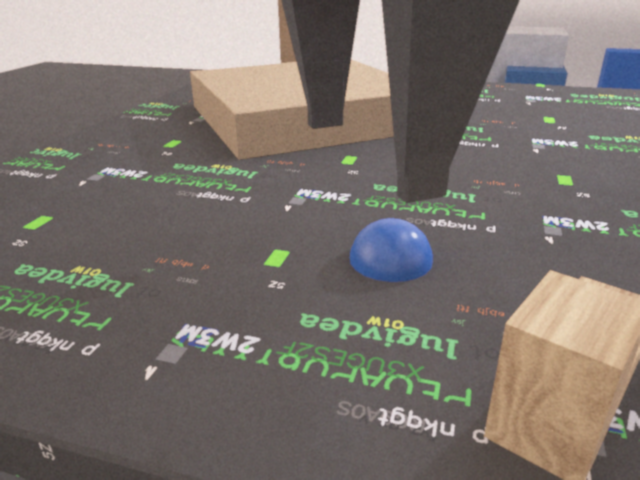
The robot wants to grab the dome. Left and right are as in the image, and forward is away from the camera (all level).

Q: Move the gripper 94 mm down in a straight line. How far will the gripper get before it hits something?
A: About 65 mm
